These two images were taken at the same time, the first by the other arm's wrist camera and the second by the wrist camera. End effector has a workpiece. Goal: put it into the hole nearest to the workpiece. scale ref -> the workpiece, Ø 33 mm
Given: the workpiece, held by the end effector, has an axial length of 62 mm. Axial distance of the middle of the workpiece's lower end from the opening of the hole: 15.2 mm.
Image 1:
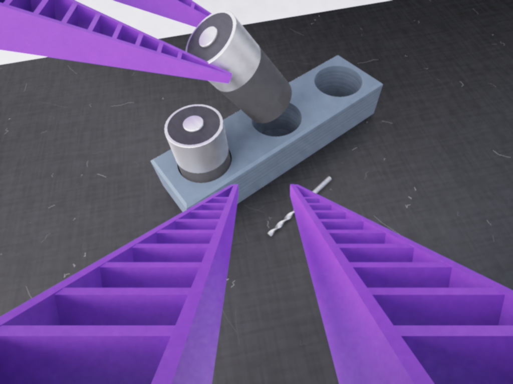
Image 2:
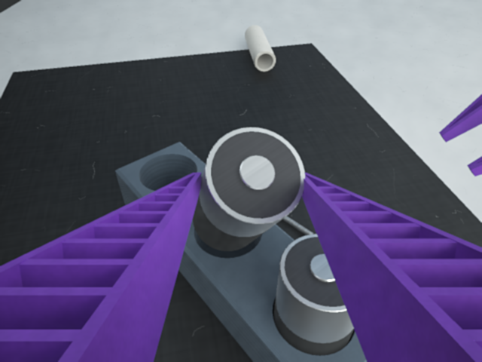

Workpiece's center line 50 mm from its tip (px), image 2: x=249, y=183
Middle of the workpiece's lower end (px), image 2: x=227, y=216
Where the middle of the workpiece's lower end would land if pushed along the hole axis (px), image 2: x=227, y=236
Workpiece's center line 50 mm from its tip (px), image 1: x=222, y=51
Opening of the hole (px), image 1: x=276, y=117
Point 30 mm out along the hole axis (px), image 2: x=226, y=187
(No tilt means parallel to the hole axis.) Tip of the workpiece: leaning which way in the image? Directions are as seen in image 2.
Left
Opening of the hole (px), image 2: x=228, y=230
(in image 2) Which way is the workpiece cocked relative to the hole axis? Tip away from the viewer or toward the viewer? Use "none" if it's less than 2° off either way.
Away
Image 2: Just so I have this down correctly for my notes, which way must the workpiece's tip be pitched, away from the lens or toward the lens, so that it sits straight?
Toward
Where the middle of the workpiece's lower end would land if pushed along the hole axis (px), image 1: x=269, y=117
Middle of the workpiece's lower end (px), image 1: x=269, y=100
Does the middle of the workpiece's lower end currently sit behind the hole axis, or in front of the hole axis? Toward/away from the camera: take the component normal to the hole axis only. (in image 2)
In front
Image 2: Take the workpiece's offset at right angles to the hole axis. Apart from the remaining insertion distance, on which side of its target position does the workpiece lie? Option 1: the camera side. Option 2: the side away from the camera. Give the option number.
1
